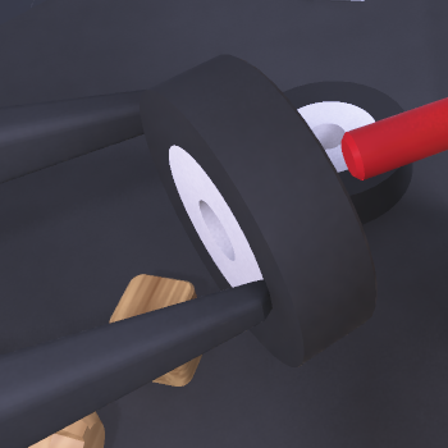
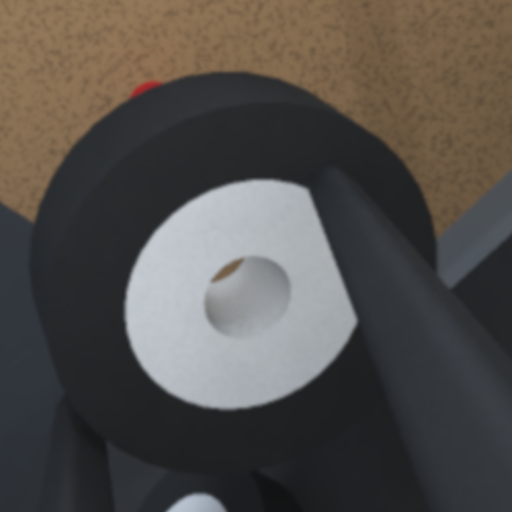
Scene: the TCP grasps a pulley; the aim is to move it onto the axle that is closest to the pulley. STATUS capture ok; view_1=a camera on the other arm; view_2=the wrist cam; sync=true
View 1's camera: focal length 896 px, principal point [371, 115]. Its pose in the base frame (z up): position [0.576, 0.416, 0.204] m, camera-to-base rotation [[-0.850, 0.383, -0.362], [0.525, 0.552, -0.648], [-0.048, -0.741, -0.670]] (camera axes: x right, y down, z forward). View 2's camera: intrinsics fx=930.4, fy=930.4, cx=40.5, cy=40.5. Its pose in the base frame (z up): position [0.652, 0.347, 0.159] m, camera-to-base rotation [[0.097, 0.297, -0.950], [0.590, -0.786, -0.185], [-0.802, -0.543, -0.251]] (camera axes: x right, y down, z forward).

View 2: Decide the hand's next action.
Swing the pulley's rear end 10 degrees to the left and 6 degrees away from the viewer, pivoting on its leading end. Shift the pulley 2.3 mm to the left and 4.2 mm away from the viewer. Then push it straight on.
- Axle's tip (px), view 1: [348, 158]
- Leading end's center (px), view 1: [289, 189]
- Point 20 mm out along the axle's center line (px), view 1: [246, 194]
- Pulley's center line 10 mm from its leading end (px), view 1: [240, 216]
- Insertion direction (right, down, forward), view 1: [0.91, -0.31, 0.28]
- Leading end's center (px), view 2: [209, 246]
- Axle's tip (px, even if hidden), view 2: [186, 222]
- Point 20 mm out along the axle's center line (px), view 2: [209, 304]
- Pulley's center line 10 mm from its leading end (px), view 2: [234, 280]
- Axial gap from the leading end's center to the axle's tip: 13.0 mm
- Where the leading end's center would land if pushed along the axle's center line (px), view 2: [194, 196]
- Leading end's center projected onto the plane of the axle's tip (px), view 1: [357, 165]
